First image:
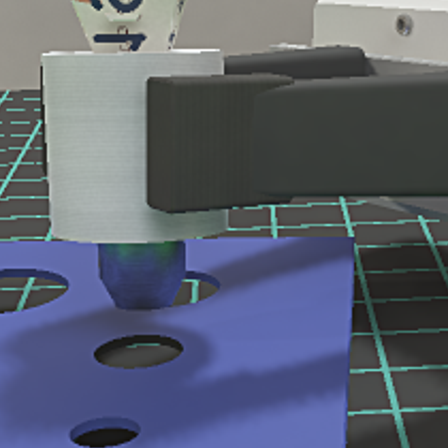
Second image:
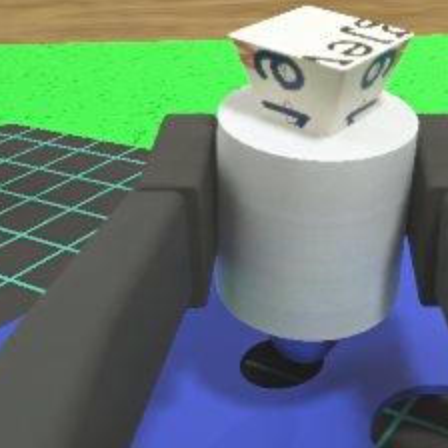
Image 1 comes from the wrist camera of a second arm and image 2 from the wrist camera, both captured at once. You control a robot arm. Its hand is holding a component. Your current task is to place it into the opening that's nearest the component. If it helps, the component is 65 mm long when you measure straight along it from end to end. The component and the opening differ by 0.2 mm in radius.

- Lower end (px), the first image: (144, 304)
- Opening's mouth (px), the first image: (138, 351)
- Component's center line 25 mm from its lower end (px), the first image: (138, 180)
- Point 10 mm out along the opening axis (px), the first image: (134, 303)
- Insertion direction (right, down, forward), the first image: [0.02, 0.94, 0.33]
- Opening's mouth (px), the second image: (281, 361)
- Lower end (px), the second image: (303, 343)
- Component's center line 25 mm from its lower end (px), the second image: (310, 236)
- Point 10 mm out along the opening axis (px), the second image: (277, 319)
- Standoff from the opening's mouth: 0.72 cm
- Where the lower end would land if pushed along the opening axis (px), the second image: (306, 374)
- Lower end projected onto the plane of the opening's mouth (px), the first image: (146, 338)
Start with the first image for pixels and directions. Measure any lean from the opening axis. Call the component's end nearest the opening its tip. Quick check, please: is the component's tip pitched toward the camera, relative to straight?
Yes
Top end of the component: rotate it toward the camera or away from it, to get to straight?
Toward
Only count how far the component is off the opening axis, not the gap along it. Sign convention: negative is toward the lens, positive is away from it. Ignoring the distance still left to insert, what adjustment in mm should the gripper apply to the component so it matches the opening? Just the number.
-6.6
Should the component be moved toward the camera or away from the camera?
toward the camera
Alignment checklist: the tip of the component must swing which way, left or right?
right
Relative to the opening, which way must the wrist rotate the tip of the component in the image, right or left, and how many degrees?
Right, 1.8 degrees
